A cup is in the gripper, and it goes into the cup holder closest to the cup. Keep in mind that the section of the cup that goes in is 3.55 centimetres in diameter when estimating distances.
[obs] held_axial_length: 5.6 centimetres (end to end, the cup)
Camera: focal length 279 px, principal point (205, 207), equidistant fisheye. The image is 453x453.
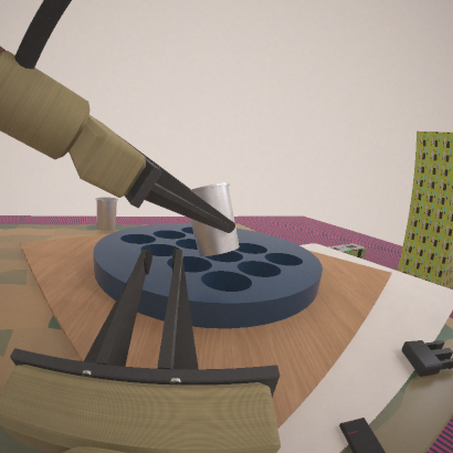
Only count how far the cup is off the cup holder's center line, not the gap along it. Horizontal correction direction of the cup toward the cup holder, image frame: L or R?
R
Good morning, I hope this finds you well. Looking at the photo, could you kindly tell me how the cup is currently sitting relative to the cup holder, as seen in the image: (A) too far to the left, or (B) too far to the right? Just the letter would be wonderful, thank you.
A
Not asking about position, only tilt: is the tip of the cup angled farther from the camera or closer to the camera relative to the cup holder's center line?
Closer
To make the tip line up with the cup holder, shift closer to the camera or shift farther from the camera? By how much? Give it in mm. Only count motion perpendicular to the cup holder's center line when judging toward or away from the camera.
Can't tell exactly from this view: probably between 0.0 mm and 12.0 mm farther. I'd look again from closer, or from another side.
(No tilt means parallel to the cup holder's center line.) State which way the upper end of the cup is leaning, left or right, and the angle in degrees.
Left, 18 degrees
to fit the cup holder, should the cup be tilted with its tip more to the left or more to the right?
left
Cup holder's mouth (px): (226, 280)
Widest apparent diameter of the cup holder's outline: 51 px
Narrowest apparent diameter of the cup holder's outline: 20 px
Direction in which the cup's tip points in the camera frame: [0.22, 0.98, -0.03]
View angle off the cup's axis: 82°
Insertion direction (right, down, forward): [-0.08, 0.98, 0.15]
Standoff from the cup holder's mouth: 30.1 mm
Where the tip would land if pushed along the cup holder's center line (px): (216, 282)
